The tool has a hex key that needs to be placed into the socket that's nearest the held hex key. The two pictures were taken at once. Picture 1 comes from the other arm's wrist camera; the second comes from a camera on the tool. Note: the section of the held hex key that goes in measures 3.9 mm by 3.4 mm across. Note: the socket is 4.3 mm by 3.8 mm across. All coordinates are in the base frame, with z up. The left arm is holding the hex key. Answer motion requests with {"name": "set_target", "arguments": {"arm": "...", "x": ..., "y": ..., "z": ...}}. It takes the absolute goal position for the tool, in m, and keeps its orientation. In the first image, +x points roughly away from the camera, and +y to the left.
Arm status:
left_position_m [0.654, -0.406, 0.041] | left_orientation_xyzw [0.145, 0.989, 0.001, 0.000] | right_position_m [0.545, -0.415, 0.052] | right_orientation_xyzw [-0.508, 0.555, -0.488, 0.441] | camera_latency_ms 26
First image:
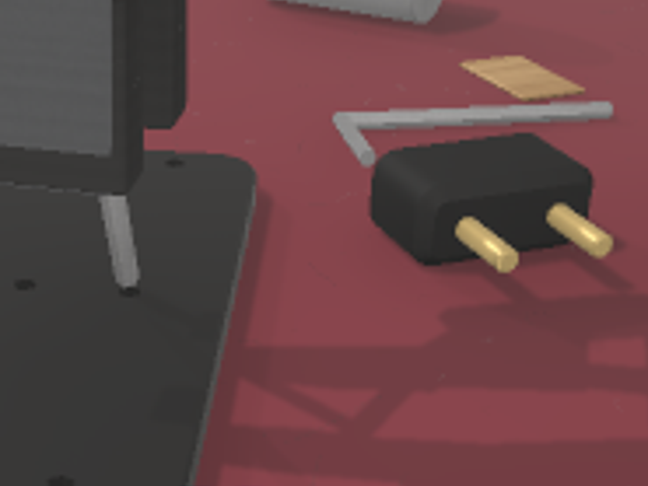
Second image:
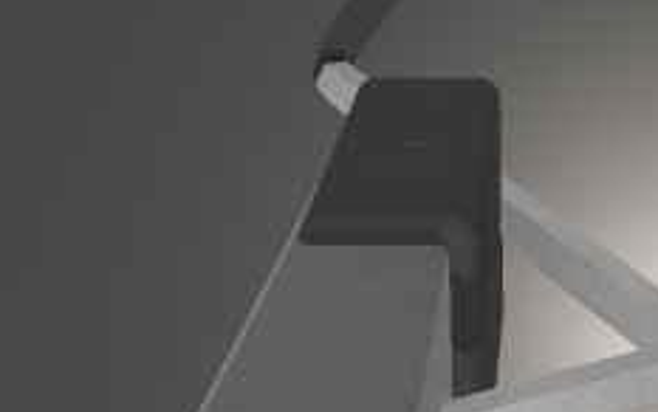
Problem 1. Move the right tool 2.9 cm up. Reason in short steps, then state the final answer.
Now at [0.545, -0.415, 0.052]
Move by [0.000, 0.000, 0.029]
x: 0.545 + 0.000 = 0.545
y: -0.415 + 0.000 = -0.415
z: 0.052 + 0.029 = 0.081
Final answer: {"name": "set_target", "arguments": {"arm": "right", "x": 0.545, "y": -0.415, "z": 0.081}}
